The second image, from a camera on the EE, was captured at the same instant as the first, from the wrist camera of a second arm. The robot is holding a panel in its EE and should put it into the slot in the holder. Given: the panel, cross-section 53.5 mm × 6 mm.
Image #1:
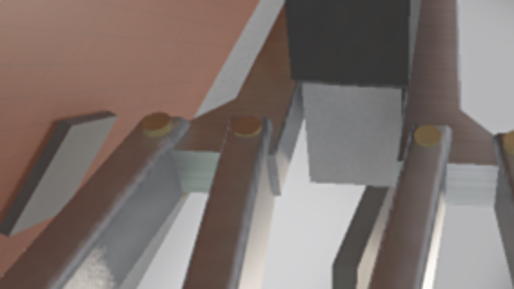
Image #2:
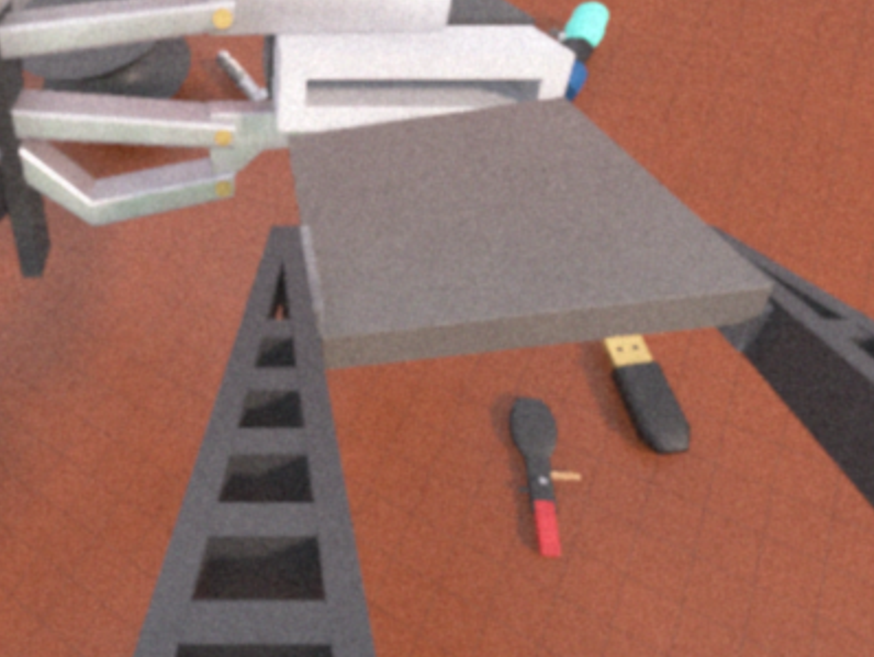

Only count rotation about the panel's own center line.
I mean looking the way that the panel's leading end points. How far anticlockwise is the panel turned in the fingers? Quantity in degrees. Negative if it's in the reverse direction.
+9
